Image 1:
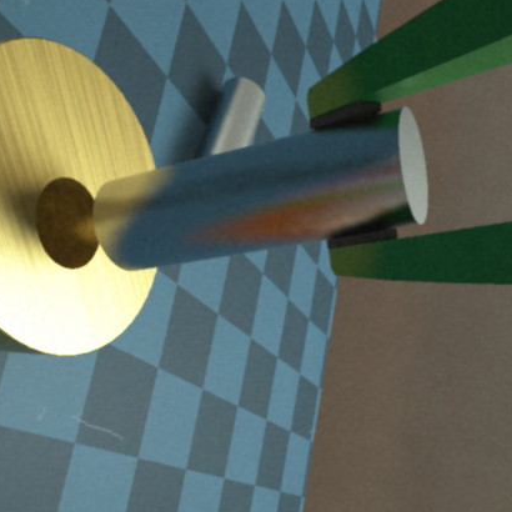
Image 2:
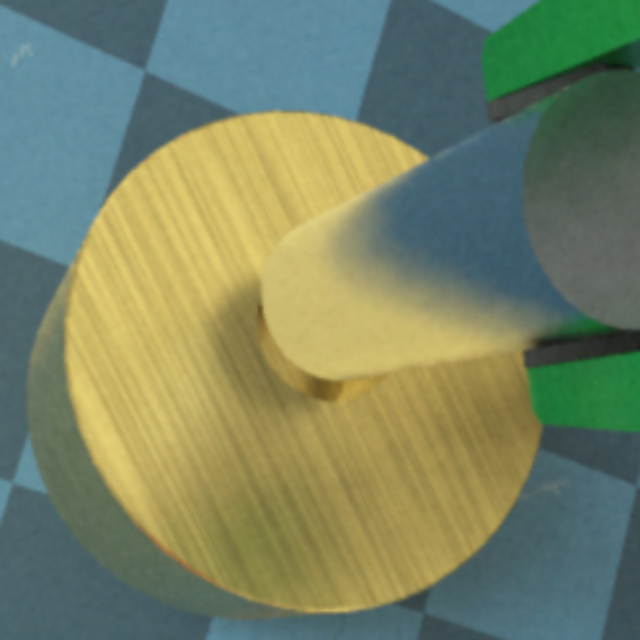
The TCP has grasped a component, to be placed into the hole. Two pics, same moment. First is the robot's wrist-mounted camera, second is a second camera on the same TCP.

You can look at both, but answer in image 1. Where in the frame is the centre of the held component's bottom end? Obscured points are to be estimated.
[125, 226]
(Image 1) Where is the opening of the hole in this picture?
[70, 223]
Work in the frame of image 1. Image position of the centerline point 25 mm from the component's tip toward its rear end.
[213, 208]
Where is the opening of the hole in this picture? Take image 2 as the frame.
[330, 327]
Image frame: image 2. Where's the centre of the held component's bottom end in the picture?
[338, 299]
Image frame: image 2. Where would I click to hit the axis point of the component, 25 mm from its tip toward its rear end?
[414, 274]
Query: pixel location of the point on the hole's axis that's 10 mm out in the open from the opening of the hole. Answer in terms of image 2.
[353, 311]
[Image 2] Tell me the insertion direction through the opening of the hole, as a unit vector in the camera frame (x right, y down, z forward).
[-0.40, 0.05, 0.91]
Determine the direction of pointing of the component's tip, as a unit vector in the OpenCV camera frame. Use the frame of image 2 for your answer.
[-0.43, -0.07, 0.90]
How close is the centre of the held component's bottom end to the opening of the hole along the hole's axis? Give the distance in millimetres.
14 mm
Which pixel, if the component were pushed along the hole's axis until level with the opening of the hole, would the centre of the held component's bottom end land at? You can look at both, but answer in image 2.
[307, 323]
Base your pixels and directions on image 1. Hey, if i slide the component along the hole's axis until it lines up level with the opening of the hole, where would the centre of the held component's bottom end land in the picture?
[80, 227]
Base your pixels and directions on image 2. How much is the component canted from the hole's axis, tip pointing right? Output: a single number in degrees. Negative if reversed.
-2
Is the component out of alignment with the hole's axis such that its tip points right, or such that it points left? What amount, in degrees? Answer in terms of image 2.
2° left
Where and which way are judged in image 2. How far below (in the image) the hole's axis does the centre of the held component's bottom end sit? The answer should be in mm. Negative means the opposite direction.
0
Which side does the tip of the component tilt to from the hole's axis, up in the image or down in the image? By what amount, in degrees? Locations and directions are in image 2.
7° up
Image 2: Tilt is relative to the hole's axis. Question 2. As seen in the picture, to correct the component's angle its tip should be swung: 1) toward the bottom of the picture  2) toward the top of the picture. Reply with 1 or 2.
1
